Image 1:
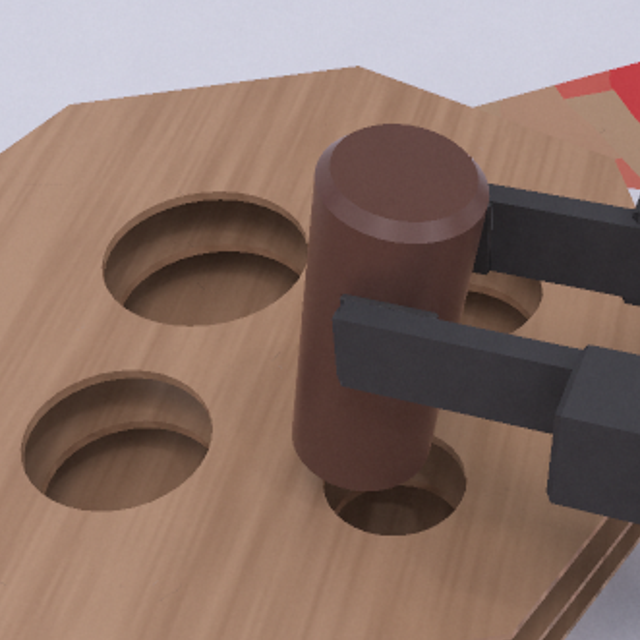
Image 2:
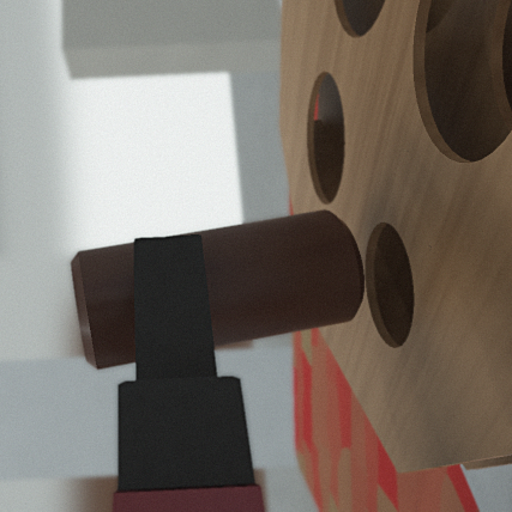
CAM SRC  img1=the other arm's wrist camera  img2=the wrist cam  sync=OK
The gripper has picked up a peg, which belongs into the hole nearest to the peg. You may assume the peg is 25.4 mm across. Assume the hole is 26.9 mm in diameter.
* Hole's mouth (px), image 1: (394, 480)
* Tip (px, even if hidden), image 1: (360, 443)
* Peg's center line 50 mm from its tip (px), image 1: (396, 222)
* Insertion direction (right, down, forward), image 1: [0.05, 0.57, 0.82]
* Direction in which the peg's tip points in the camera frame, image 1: [-0.10, 0.53, 0.84]
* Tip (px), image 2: (341, 264)
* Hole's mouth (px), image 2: (387, 284)
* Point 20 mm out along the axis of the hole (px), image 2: (294, 288)
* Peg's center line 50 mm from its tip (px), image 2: (119, 303)
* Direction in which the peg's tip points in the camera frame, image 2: [0.98, -0.16, 0.12]
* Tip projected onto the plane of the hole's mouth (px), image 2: (378, 262)
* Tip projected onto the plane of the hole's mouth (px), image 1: (362, 473)

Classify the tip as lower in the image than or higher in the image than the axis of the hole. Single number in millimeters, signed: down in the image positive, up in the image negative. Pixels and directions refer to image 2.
-5

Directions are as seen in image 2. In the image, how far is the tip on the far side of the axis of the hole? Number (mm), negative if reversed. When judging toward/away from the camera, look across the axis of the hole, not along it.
4

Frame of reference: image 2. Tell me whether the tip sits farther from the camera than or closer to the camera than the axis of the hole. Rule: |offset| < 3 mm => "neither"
Farther

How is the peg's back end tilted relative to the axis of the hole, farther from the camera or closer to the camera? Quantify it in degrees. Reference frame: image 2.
Closer, 6 degrees

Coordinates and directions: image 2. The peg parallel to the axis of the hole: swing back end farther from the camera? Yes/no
Yes

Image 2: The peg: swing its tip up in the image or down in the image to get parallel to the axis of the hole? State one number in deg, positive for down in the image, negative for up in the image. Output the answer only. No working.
7

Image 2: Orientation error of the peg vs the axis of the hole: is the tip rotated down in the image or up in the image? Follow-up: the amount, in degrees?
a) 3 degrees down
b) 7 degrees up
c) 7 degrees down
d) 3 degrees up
b

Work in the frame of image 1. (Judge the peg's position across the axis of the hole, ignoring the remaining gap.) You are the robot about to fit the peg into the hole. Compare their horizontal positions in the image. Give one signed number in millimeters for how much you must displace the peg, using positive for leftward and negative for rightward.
-6 mm

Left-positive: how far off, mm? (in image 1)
6 mm

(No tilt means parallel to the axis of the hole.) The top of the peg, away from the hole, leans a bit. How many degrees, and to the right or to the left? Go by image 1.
9° to the right

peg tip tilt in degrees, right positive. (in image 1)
-9
